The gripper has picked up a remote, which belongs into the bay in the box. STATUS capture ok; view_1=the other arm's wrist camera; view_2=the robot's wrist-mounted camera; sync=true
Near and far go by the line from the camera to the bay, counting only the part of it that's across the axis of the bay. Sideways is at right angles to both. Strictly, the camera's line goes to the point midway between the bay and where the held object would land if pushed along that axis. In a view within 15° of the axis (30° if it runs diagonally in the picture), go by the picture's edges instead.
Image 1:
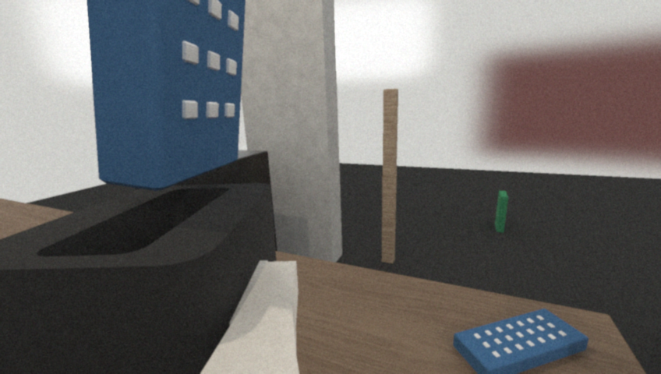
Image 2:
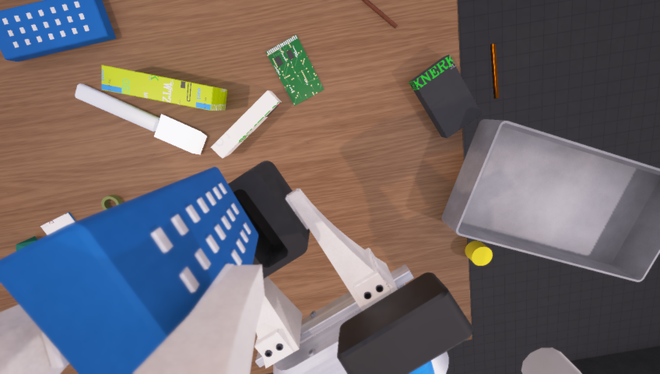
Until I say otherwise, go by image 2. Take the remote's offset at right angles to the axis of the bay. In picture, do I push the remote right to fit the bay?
Yes
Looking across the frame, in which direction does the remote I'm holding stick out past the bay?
To the left.
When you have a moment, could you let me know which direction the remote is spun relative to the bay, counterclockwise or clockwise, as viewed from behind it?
Clockwise
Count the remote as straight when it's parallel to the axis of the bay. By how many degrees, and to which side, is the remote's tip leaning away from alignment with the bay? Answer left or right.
8 degrees, left
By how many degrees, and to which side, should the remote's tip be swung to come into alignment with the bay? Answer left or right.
8 degrees, right
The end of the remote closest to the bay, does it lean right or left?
It leans left.
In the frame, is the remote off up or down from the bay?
up
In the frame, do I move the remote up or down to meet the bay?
down
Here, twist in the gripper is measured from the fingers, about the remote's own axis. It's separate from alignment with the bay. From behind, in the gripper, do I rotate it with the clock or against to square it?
with
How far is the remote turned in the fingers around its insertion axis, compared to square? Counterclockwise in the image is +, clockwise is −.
26°
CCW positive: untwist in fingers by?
-26°
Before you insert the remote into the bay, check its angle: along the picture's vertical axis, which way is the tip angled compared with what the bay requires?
Down
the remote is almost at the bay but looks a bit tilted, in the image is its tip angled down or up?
its tip is angled down.
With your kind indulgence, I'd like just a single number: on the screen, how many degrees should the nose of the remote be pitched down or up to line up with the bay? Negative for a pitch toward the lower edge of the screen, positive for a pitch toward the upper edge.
+3°
